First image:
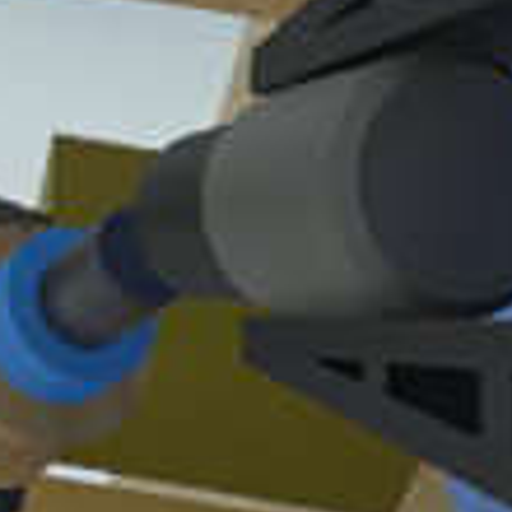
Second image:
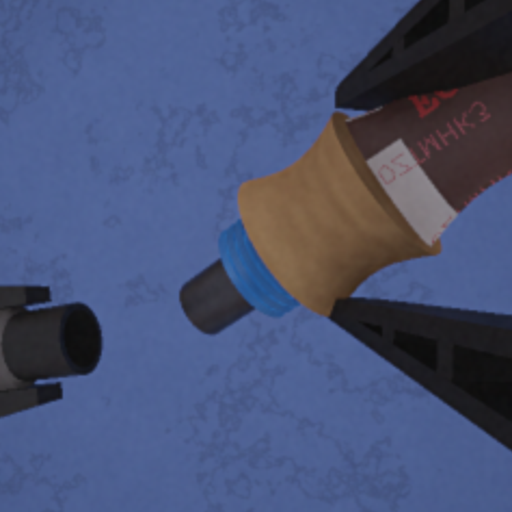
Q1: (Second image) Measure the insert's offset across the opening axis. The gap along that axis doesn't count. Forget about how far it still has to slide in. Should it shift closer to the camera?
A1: Yes

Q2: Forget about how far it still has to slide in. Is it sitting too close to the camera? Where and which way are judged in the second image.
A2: No

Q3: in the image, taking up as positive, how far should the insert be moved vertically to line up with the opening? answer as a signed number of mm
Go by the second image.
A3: -3 mm

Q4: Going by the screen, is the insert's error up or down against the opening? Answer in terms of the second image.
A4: The error is up on the screen.

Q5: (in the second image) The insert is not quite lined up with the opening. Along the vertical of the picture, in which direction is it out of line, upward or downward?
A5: Upward

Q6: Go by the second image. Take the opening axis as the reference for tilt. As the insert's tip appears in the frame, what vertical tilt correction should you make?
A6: Tip tilted up

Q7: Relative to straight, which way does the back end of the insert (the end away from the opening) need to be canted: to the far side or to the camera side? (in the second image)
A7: Far side

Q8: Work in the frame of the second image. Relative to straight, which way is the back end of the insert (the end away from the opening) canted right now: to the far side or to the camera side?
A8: Camera side

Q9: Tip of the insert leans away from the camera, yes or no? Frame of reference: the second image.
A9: Yes
